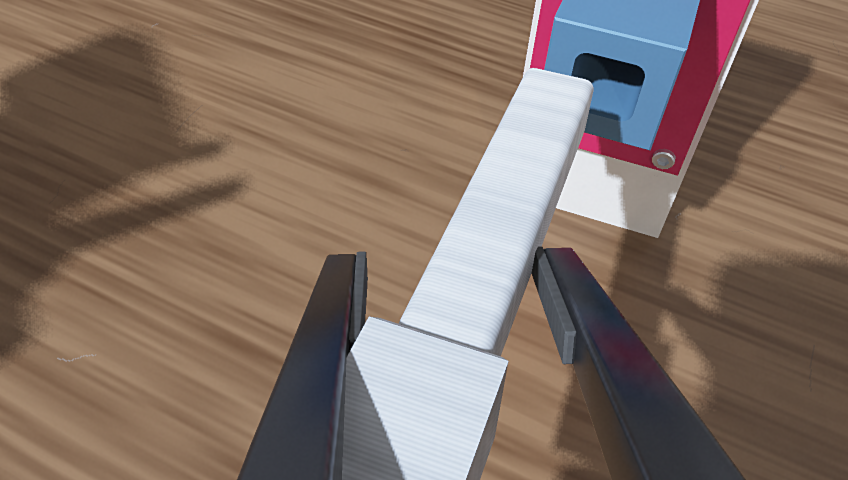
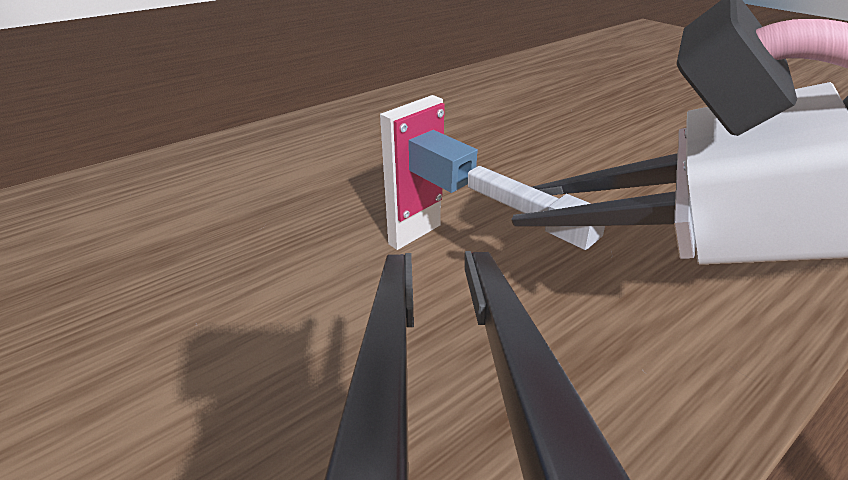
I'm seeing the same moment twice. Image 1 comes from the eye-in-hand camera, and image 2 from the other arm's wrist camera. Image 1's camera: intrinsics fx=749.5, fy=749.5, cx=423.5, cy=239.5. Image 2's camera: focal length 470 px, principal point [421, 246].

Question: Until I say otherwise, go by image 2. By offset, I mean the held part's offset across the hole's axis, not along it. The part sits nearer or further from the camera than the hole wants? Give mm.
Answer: Nearer, 9 mm.

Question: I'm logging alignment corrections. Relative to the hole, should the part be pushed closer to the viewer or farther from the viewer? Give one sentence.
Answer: It should be pushed farther from the viewer.

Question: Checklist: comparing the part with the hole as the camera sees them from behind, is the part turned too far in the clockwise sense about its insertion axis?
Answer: No

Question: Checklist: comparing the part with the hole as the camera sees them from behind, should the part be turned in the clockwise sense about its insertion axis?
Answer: Yes

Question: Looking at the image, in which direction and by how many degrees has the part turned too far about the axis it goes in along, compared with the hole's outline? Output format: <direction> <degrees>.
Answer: counterclockwise 2

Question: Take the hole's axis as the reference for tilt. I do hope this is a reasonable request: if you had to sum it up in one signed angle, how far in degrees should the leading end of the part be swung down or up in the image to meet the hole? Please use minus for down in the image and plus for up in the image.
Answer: +2°

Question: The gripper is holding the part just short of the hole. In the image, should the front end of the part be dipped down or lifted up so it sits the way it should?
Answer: up

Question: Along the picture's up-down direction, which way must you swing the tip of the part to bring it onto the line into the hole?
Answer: Upward
